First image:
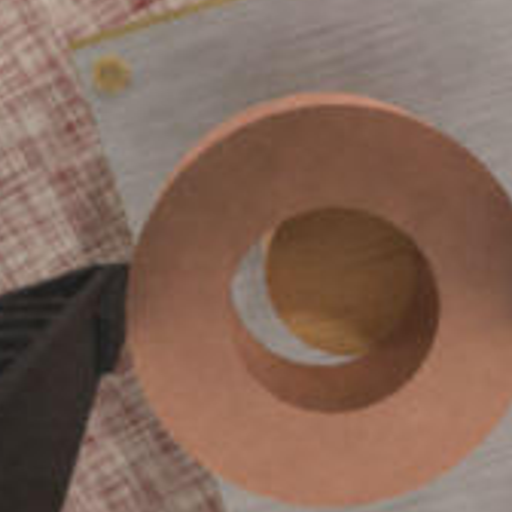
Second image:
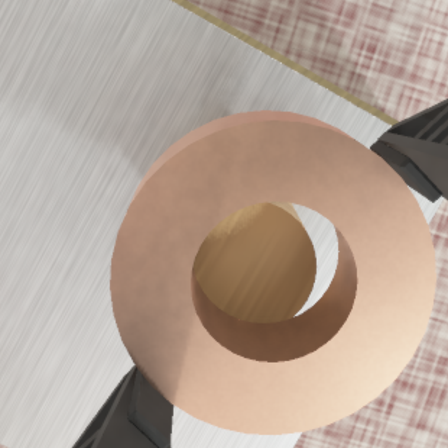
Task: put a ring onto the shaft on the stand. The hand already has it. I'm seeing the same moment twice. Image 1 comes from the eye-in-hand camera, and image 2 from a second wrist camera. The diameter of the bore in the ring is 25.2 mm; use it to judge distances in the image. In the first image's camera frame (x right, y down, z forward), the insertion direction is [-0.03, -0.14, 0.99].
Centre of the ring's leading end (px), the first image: [323, 275]
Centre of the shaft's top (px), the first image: [353, 271]
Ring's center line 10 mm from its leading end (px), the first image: [330, 300]
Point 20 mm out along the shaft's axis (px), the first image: [376, 326]
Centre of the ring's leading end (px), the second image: [265, 253]
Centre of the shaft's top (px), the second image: [247, 268]
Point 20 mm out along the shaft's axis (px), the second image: [255, 314]
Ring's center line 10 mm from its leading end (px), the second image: [271, 273]
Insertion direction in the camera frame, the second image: [-0.03, -0.14, 0.99]
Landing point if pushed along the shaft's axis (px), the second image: [264, 251]
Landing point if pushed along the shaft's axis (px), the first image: [322, 272]
